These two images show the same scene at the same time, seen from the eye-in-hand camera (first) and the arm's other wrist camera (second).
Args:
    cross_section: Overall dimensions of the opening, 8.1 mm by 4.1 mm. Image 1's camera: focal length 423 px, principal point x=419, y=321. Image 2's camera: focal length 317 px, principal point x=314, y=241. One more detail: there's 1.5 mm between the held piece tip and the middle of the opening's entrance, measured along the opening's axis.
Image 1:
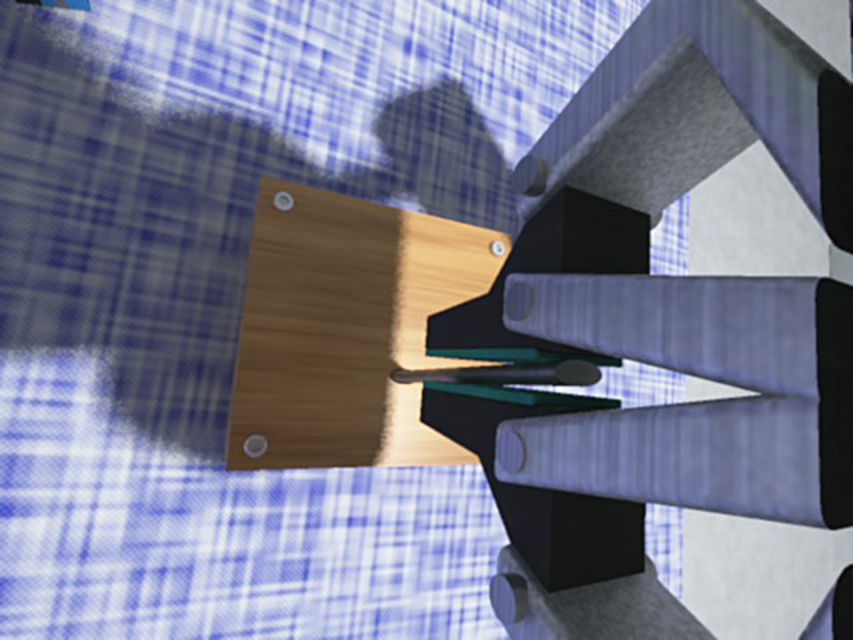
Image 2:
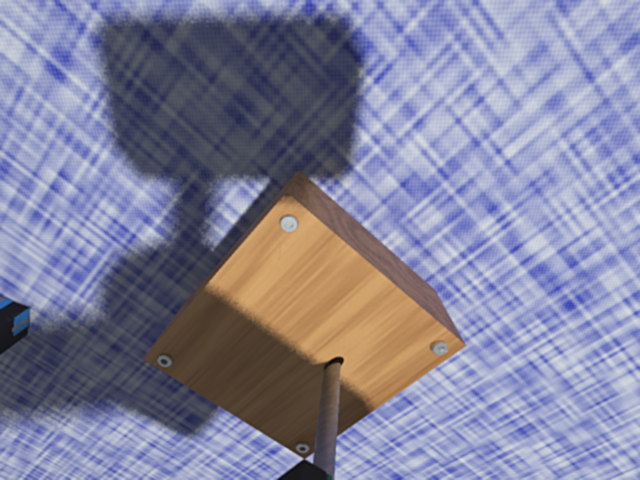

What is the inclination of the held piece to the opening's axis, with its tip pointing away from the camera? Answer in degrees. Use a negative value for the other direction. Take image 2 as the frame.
-1
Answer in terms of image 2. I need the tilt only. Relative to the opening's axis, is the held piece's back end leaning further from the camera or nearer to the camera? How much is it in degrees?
further, 1°
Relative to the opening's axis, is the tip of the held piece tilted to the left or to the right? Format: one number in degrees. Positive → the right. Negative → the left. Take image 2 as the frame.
4
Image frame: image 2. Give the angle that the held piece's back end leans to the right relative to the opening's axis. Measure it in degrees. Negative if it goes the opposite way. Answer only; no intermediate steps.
-4
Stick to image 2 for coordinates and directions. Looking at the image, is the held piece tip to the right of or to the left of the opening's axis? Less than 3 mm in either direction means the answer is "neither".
neither
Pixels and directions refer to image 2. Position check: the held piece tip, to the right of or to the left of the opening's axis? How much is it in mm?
left, 0.5 mm
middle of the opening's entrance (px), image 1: x=404, y=376
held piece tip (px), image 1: x=404, y=376
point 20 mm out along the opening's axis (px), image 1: x=439, y=379
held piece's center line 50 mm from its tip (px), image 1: x=514, y=374
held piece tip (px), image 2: x=332, y=369
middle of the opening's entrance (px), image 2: x=333, y=364
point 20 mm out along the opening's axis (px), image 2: x=334, y=425
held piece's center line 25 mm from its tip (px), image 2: x=324, y=453
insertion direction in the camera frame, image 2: [0.05, -0.39, 0.92]
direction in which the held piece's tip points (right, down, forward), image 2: [0.12, -0.41, 0.90]
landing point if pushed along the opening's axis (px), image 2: x=332, y=365
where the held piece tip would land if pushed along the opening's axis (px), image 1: x=402, y=376
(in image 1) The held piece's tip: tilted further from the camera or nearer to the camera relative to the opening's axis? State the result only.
further
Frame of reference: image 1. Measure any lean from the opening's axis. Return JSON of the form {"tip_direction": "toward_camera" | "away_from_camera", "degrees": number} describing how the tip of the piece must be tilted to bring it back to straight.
{"tip_direction": "toward_camera", "degrees": 4}
